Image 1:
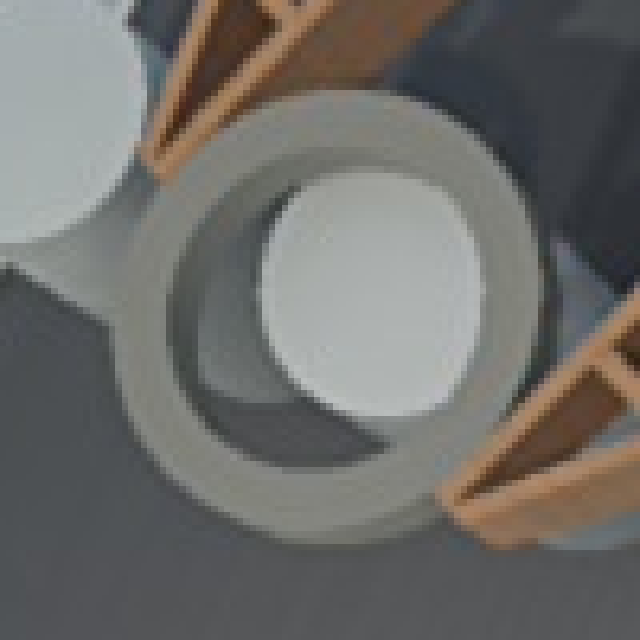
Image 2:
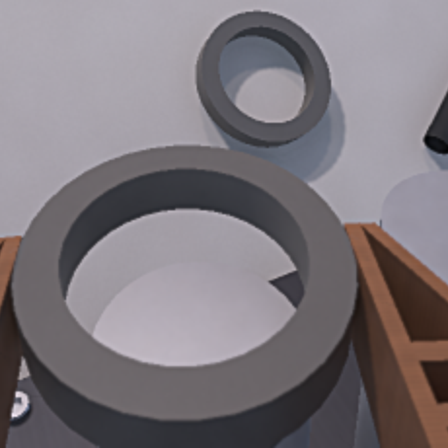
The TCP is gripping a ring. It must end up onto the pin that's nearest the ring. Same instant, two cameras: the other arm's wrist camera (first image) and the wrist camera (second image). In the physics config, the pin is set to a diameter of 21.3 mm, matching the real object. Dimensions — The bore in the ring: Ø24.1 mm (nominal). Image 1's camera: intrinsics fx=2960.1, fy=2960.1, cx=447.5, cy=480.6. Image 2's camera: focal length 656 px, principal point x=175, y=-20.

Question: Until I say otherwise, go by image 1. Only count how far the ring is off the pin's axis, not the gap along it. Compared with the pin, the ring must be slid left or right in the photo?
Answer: Right

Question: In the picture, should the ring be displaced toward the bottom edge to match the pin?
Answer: No

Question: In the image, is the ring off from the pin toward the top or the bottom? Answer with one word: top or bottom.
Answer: bottom
